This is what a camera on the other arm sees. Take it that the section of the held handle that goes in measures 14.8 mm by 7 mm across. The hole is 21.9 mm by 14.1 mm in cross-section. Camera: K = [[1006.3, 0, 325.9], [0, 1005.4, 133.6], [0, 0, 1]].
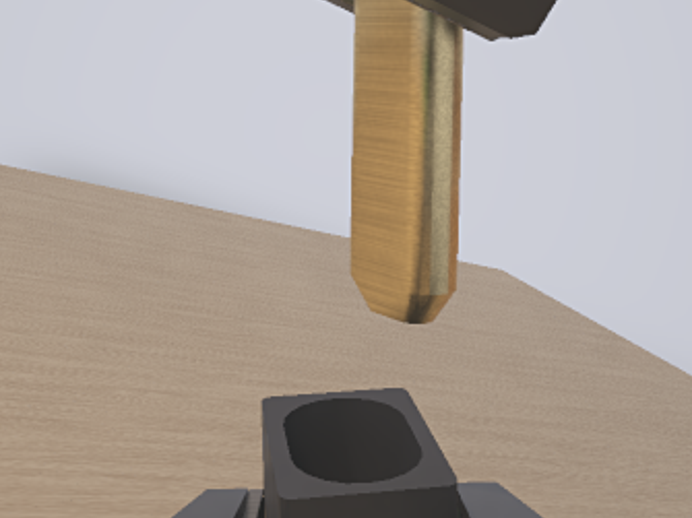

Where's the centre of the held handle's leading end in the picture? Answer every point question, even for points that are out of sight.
(401, 314)
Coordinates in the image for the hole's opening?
(350, 436)
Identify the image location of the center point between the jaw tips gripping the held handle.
(399, 12)
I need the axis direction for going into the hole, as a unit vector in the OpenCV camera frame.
[0.02, 0.99, 0.13]
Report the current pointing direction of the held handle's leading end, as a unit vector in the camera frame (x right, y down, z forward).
[-0.01, 1.00, 0.10]
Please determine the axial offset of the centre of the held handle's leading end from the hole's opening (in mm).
12 mm
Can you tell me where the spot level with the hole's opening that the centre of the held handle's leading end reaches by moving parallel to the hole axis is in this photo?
(402, 413)
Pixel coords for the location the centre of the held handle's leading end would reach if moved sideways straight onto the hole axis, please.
(348, 332)
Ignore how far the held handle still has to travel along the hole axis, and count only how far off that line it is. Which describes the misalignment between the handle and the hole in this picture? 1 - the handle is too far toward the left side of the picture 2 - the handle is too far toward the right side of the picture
2
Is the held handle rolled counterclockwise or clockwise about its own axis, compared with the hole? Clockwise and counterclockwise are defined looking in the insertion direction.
counterclockwise
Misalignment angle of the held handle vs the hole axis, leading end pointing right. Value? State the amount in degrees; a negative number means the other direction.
-2
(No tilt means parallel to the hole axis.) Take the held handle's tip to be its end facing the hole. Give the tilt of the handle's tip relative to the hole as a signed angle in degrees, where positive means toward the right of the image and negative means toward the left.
-2°
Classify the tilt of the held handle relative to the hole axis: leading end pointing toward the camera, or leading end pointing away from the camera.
toward
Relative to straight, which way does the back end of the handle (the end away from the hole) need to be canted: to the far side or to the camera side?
Camera side
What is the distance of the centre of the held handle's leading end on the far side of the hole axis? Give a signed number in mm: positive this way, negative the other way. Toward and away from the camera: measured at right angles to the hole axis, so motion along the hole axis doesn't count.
6
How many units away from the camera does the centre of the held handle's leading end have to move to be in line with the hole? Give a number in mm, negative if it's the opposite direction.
-6
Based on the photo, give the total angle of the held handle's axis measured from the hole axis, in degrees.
3°
